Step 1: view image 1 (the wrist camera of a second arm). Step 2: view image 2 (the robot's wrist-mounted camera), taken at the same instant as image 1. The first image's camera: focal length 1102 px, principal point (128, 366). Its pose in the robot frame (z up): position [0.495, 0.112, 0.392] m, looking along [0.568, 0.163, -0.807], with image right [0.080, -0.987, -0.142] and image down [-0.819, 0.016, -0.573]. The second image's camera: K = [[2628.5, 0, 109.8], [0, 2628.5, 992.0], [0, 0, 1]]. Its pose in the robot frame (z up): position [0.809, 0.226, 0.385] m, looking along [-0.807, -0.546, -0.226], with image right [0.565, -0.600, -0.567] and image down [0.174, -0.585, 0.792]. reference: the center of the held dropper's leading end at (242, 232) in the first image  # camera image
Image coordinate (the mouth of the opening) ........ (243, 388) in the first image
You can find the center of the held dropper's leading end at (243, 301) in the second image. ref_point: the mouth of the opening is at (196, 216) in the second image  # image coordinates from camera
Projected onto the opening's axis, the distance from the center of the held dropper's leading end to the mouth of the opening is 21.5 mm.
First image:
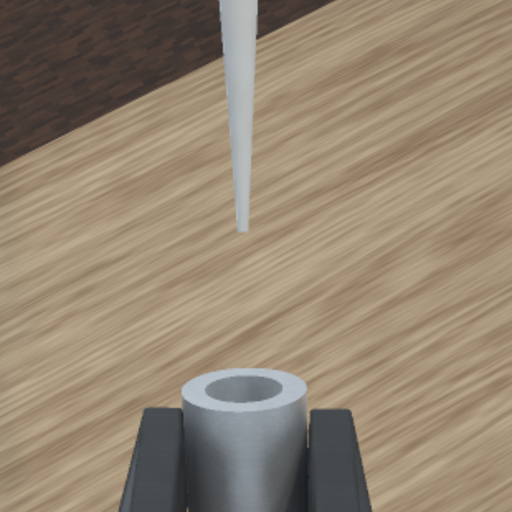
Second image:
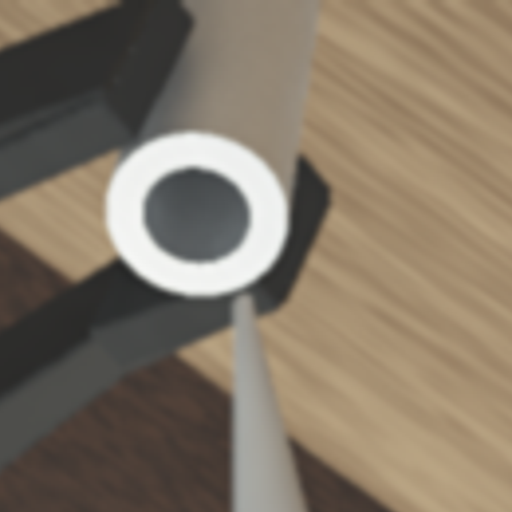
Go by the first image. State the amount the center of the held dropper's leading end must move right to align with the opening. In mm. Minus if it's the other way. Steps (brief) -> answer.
Tip at (242, 232), opening at (243, 388)
Gap along the axis ≈ 21.5 mm
Pushed straight in, it lands at (247, 369)
Its miss has a component of 4.9 px right
Scale that way ≈ 6.72 px/mm
Offset = 4.9 / 6.72 = 0.7 mm
Answer: -0.7
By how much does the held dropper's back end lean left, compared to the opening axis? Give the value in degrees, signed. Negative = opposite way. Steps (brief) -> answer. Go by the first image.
Tip at (242, 232)
30 mm back along its center line: (238, 20)
If it were straight, that would be at (235, 18)
The difference has a component of 3.8 px right
At about 7.16 px/mm, that's 3.8 / 7.16 = 0.5 mm
Its back end leans asin(0.5 / 30) = 1° that way, so its tip points left
Answer: -1
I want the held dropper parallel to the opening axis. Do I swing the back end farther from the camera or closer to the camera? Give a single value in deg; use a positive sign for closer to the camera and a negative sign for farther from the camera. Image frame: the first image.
+11
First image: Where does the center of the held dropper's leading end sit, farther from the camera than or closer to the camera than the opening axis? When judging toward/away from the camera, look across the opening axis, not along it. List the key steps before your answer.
The first image: tip at (242, 232), opening at (243, 388)
The second image: tip at (243, 301), opening at (196, 216)
Let g be the gap along the axis, d the offset away from the first image's camera, and s the offset to the right in the first image
s ≈ 0.7 mm
In the first image it looks 23.0 mm out along the axis: 0.94 g + 0.35 d = 23.0
In the second image it looks 6.7 mm out along the axis: 0.54 g - 0.64 d + 0.55 s = 6.7
Solving: g = 21.4 mm, d = 8.2 mm
Answer: farther
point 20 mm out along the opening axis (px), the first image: (238, 255)
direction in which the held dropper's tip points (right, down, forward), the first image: [0.03, 0.99, 0.15]
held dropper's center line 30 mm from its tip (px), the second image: (264, 469)
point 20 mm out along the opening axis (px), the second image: (173, 330)
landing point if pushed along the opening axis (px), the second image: (264, 178)
